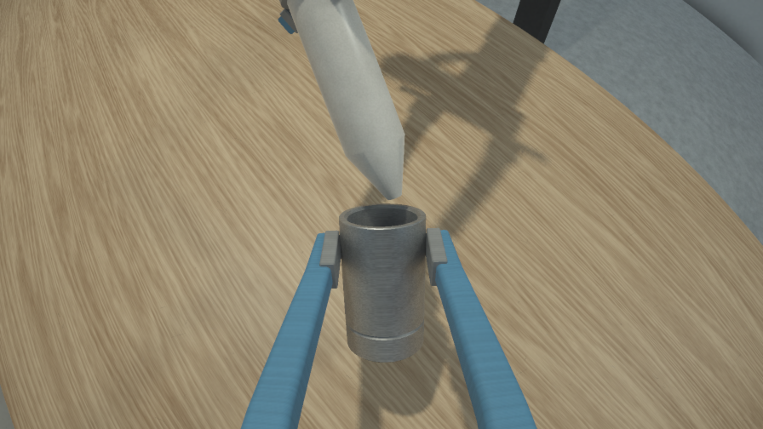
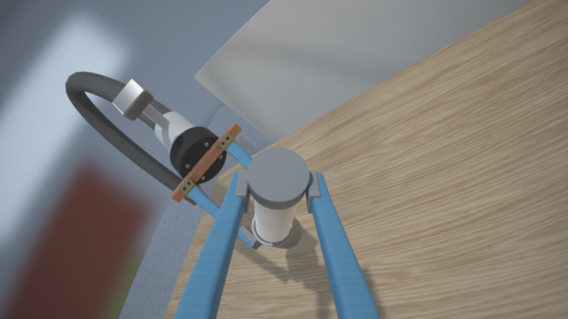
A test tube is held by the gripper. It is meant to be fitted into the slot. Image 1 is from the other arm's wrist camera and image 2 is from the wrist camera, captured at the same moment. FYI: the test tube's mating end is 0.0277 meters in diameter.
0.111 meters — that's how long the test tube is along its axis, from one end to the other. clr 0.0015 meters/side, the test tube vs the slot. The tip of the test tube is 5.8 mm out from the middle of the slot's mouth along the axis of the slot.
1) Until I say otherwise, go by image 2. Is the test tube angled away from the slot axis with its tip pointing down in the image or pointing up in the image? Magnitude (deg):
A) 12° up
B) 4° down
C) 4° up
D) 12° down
D

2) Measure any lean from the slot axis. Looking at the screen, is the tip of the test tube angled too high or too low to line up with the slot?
Too low

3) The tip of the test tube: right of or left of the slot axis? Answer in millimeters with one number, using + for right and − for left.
2

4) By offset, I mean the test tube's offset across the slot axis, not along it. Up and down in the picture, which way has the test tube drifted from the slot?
Down

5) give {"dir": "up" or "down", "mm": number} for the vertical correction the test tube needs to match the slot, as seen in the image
{"dir": "up", "mm": 9}

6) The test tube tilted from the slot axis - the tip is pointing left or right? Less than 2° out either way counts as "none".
Left

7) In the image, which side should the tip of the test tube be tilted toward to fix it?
Right
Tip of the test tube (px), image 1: (394, 197)
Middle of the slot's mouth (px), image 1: (382, 214)
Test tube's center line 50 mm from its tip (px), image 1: (354, 91)
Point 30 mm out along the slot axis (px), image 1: (380, 145)
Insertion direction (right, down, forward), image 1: [0.02, 0.96, 0.29]
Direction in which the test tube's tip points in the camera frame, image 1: [0.35, 0.91, 0.22]
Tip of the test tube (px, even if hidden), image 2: (272, 234)
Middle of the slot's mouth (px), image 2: (271, 225)
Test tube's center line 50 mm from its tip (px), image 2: (274, 214)
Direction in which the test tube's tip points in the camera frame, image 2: [-0.07, 0.53, 0.85]
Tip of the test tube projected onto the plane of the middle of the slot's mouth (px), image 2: (273, 235)
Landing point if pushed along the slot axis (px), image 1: (394, 209)
